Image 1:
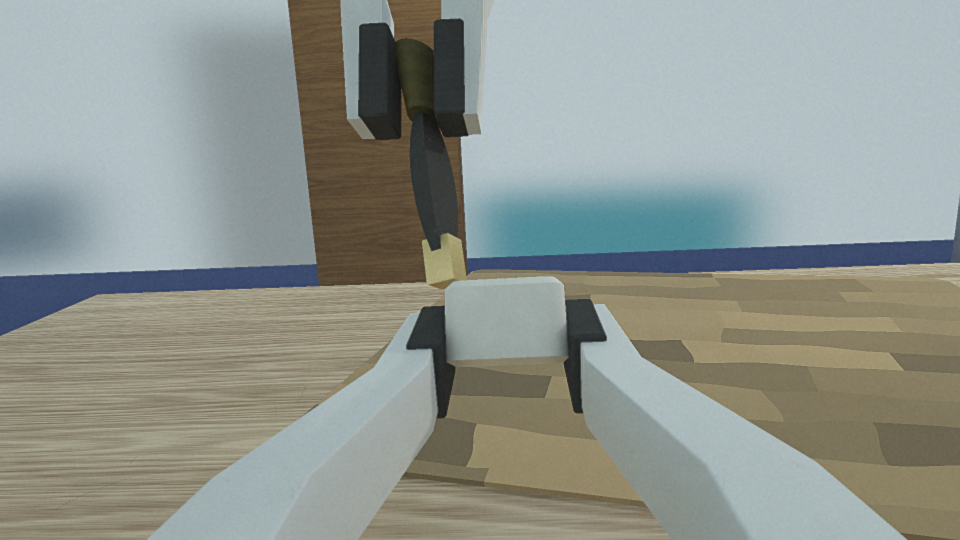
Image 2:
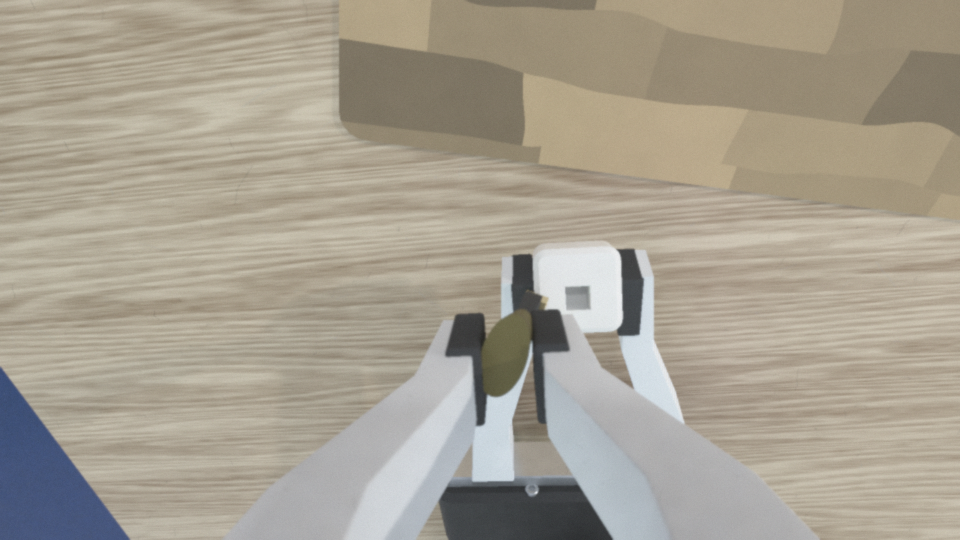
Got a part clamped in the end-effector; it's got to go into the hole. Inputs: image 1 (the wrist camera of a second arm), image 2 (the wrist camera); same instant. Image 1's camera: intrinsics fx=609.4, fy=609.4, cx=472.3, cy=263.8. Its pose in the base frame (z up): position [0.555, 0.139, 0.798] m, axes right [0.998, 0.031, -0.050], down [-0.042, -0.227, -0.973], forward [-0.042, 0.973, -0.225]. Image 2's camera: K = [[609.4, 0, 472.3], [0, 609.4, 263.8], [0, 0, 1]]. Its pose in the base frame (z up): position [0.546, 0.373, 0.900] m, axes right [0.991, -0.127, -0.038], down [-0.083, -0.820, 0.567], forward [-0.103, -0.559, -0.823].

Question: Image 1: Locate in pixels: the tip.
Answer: (447, 284)
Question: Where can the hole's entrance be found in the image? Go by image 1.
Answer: (503, 286)
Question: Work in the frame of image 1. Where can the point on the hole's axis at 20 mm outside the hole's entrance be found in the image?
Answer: (499, 198)
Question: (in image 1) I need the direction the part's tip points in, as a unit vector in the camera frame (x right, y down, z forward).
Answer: [0.14, 0.95, -0.27]
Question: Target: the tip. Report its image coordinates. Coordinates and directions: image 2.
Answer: (534, 304)
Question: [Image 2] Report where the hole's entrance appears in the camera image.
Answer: (577, 298)
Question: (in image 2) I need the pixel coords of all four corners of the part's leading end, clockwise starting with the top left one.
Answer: (527, 289), (549, 297), (542, 318), (520, 311)
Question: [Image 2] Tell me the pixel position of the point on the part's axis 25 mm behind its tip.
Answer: (524, 322)
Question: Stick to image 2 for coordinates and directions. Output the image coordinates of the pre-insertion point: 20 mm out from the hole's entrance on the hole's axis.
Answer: (583, 315)
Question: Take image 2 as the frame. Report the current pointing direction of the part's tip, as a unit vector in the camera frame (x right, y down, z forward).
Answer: [0.20, -0.11, 0.97]
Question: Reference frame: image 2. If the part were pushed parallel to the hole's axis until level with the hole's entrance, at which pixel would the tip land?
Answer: (534, 303)
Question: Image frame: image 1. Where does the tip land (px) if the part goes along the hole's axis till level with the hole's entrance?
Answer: (447, 288)
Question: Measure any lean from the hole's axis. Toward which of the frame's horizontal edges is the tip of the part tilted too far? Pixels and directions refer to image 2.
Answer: Toward the bottom edge
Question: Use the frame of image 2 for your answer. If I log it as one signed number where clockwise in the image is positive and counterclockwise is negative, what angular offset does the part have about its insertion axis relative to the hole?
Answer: 21°
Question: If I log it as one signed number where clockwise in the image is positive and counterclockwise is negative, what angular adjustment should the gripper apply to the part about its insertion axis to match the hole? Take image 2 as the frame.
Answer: -21°
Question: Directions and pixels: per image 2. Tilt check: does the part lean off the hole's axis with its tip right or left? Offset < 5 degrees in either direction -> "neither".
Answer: right
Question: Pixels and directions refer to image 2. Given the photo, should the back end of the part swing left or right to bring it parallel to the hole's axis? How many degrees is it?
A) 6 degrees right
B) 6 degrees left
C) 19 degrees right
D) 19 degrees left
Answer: A
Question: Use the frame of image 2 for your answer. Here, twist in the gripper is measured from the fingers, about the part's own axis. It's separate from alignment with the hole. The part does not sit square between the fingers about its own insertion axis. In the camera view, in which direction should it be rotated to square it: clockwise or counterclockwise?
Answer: Counterclockwise
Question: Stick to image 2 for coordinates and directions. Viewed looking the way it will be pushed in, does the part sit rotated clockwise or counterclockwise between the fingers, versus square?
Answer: clockwise
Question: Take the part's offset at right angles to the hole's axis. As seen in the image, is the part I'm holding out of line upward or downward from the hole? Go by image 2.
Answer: downward
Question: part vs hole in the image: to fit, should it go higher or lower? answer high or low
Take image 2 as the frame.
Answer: high
